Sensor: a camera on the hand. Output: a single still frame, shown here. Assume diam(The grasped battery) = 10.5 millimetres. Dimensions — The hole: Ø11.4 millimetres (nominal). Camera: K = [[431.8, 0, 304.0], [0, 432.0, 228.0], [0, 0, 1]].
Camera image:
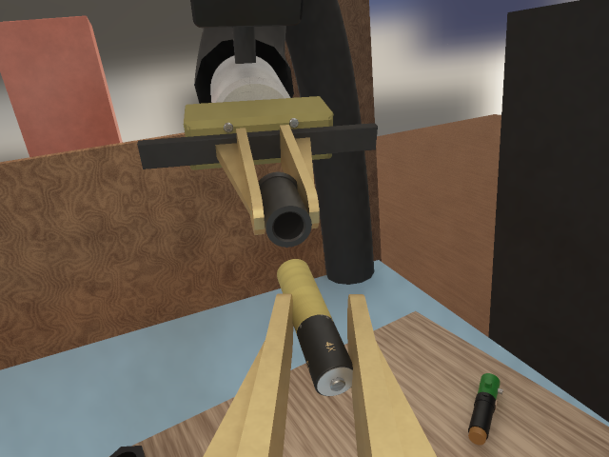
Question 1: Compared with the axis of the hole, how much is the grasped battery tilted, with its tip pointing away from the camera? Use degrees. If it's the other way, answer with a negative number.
-4

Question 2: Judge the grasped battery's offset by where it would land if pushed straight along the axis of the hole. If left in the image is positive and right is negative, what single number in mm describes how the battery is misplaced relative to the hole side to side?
+4 mm

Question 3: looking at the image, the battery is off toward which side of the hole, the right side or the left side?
the left side

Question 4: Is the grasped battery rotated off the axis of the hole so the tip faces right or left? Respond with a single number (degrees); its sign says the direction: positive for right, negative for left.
-2

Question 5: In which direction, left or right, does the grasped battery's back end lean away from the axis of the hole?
right

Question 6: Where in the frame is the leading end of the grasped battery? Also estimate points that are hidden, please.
(292, 271)

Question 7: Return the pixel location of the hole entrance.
(289, 227)

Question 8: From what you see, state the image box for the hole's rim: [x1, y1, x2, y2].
[273, 213, 304, 240]

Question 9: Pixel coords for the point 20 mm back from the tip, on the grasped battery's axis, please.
(309, 313)

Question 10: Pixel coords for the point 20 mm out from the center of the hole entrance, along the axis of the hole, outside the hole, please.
(299, 254)

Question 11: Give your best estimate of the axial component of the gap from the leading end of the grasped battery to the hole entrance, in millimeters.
27

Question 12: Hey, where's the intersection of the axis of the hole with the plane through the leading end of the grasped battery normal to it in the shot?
(303, 265)

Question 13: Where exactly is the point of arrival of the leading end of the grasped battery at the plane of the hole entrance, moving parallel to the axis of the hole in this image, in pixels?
(280, 232)

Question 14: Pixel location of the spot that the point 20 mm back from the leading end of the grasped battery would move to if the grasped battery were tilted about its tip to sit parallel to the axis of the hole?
(305, 311)
